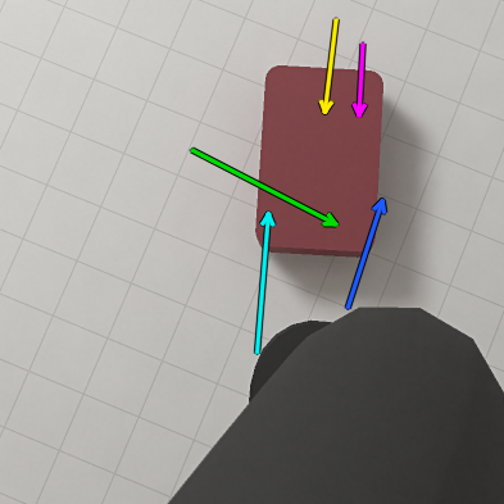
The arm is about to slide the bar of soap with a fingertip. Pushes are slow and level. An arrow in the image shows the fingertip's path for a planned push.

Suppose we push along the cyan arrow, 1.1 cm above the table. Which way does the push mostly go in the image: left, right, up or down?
up

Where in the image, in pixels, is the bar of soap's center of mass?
[319, 162]

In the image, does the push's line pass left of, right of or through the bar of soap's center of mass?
Left of it

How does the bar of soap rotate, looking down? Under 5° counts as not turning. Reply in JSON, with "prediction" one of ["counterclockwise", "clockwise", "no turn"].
{"prediction": "clockwise"}
